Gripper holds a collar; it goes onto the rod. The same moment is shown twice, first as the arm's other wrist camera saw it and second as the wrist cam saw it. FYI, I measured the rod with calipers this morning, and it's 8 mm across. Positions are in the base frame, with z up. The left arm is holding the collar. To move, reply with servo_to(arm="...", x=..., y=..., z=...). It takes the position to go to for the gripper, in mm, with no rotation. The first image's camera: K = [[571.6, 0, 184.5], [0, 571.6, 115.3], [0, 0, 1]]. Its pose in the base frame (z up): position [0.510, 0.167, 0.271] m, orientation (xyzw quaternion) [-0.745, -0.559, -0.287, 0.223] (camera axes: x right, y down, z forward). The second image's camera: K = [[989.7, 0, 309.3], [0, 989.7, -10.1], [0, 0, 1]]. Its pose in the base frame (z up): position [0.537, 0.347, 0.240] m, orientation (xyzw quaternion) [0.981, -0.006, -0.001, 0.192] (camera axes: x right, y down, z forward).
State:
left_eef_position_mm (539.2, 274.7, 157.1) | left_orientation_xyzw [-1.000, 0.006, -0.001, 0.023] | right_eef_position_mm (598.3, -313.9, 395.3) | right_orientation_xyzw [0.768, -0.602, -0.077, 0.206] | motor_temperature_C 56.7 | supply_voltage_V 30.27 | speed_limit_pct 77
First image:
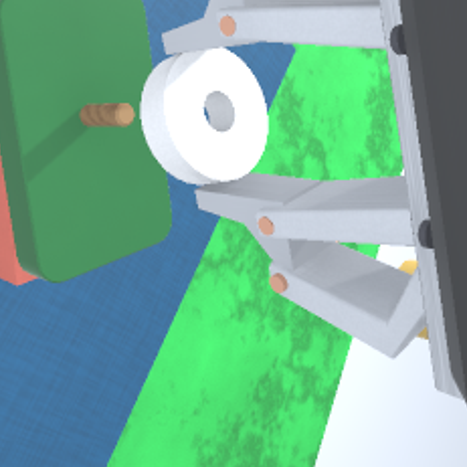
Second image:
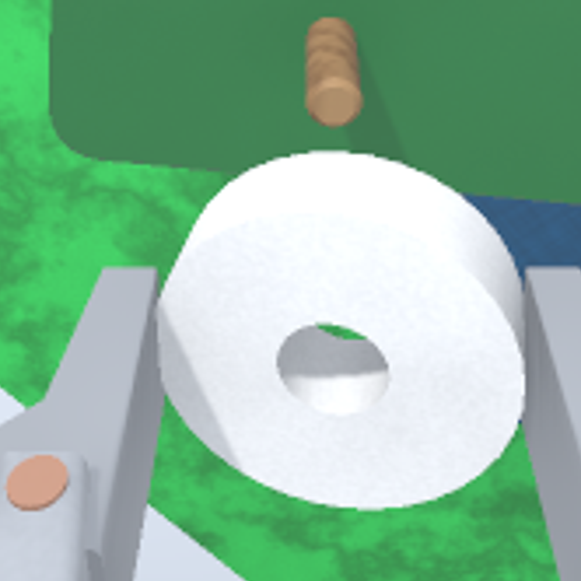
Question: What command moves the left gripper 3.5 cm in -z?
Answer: servo_to(arm="left", x=539.2, y=274.7, z=122.1)
